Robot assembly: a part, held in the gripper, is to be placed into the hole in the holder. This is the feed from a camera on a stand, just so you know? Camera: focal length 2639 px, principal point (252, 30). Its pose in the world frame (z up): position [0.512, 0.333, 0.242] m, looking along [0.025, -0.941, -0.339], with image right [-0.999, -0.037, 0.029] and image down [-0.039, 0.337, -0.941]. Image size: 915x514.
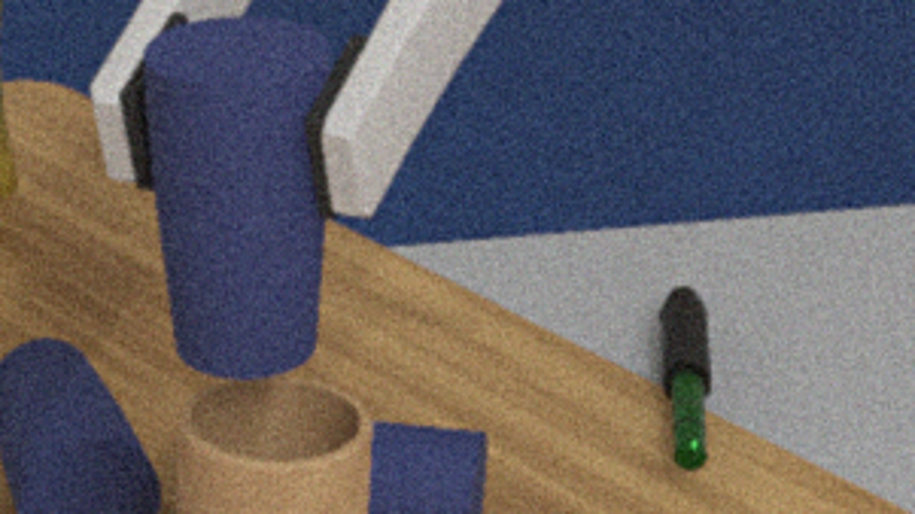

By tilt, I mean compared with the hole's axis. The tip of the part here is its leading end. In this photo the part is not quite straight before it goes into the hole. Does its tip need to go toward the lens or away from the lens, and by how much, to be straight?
Toward the lens, 2°
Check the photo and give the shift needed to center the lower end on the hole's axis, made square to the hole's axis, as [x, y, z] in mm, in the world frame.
[-4.5, -1.4, 0.0]
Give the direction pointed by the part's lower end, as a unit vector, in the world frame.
[-0.06, -0.03, -1.00]
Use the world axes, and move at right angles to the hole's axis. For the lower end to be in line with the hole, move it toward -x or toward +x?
-x
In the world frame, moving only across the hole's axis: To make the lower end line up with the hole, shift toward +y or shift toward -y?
-y
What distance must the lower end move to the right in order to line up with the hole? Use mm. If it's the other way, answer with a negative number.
4.5
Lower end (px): (246, 344)
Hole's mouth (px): (275, 419)
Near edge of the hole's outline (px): (274, 460)
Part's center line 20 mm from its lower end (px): (241, 215)
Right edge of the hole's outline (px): (360, 421)
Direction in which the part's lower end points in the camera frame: [0.03, 0.93, 0.37]
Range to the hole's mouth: 37.8 cm
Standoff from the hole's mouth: 12.1 mm
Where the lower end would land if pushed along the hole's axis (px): (243, 422)
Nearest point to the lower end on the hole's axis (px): (278, 341)
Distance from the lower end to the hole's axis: 4.7 mm
